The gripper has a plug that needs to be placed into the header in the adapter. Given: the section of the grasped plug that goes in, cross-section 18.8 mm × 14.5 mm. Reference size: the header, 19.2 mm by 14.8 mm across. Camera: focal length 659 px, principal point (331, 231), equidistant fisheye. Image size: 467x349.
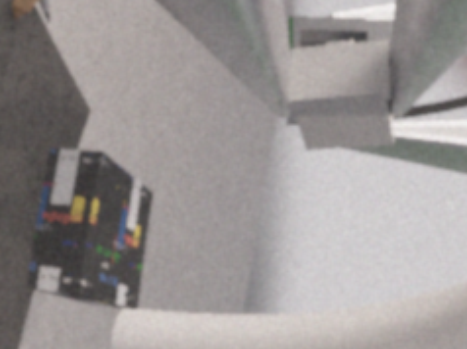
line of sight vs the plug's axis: 41°
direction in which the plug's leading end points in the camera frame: [0.16, 0.51, 0.85]
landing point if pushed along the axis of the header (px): (340, 164)
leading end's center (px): (350, 122)
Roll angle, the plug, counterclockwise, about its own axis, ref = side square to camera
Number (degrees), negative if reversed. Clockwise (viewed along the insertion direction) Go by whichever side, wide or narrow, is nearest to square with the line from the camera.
-10
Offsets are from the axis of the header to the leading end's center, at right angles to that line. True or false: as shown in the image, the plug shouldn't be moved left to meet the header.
False
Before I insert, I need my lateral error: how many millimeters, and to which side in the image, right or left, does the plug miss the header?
7 mm, right
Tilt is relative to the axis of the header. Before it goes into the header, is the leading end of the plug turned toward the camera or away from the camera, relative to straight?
toward
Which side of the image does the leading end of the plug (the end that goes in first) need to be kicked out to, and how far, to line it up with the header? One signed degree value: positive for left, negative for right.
16°
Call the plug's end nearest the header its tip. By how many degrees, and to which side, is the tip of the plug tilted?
16° to the right
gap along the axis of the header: 28 mm
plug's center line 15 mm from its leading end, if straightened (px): (357, 93)
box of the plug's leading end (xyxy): [306, 95, 393, 151]
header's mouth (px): (334, 52)
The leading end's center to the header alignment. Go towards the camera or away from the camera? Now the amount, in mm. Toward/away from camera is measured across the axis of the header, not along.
away, 32 mm
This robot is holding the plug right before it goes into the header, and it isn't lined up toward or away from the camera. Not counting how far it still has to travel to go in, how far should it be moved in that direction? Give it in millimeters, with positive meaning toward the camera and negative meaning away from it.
-32 mm
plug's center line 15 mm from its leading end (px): (340, 75)
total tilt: 22°
